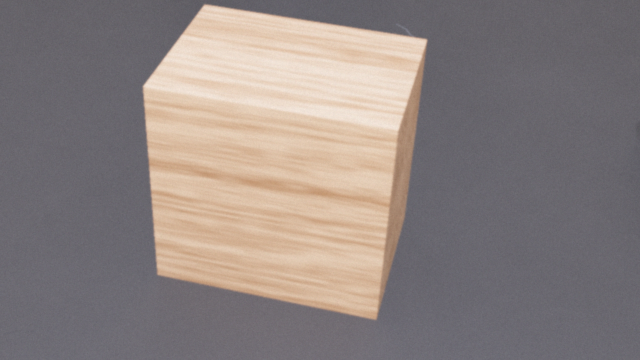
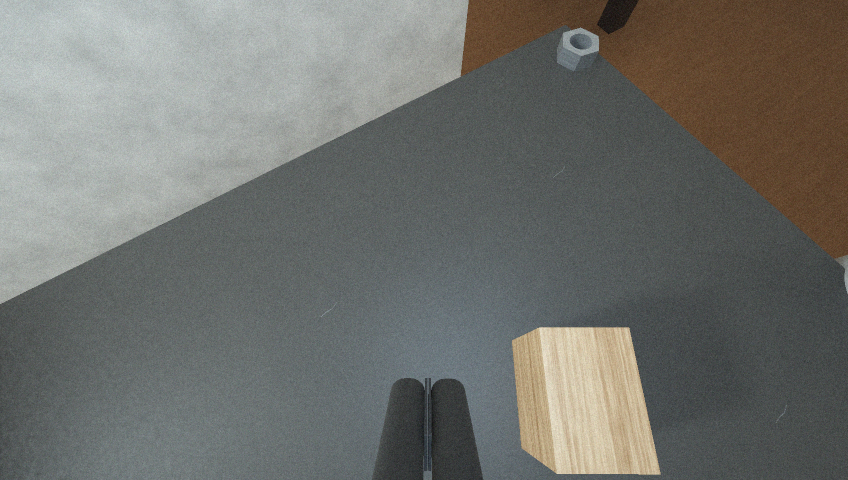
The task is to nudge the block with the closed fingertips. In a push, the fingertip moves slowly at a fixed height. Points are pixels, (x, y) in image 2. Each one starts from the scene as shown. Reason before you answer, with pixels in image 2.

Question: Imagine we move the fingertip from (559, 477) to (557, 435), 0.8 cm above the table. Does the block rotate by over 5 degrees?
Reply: Center of mass: (570, 393)
The line of the push goes through the center of mass.
That leaves almost no lever to turn it.
Answer: No.

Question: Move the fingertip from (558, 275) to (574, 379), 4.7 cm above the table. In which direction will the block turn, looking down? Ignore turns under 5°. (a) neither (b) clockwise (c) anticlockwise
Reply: Center of mass: (570, 393)
The line of the push goes through the center of mass.
That leaves almost no lever to turn it.
Answer: a
